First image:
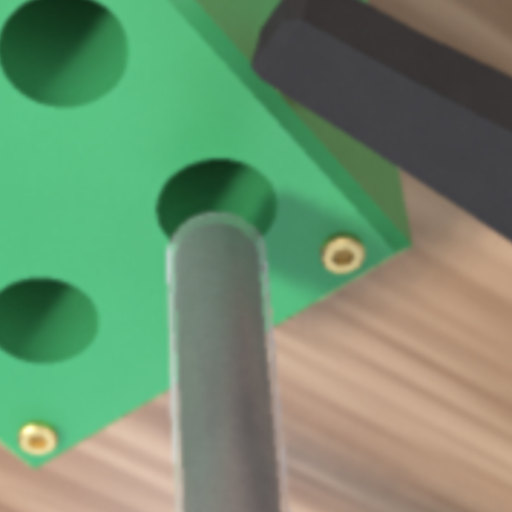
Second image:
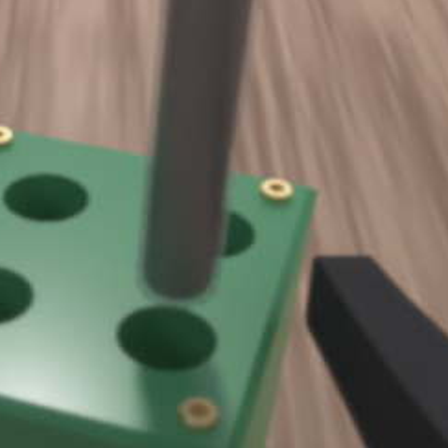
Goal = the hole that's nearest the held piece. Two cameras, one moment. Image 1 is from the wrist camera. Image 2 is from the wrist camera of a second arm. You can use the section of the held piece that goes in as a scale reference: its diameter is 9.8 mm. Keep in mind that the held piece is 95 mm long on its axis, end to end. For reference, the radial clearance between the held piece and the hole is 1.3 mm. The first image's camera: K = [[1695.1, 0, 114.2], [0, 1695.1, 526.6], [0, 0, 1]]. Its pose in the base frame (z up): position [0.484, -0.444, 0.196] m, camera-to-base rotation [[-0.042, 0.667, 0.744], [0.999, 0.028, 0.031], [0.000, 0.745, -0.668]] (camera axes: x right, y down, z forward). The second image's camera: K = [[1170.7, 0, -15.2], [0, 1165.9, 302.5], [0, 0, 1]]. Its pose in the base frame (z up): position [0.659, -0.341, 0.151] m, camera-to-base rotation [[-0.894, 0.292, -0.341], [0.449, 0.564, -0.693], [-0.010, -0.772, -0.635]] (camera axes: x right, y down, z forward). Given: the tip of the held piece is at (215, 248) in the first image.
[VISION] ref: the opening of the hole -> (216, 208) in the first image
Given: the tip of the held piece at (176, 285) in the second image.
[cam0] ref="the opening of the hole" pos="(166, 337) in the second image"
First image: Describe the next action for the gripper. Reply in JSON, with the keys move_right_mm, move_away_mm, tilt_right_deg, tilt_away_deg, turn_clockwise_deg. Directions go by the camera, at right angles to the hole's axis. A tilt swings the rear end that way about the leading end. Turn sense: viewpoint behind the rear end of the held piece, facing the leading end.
{"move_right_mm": 0.3, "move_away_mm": 0.9, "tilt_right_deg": 0, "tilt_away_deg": 0, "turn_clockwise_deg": 0}
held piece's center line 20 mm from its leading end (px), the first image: (224, 387)
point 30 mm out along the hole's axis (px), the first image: (229, 413)
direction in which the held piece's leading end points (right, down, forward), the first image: [0.00, -0.75, 0.67]
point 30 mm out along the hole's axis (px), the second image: (191, 127)
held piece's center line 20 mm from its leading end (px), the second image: (193, 143)
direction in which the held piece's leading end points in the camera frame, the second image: [0.01, 0.77, 0.64]
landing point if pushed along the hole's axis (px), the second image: (170, 333)
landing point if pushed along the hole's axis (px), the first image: (212, 201)
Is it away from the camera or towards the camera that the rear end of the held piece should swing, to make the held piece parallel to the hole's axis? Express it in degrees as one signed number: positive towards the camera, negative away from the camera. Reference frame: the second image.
0
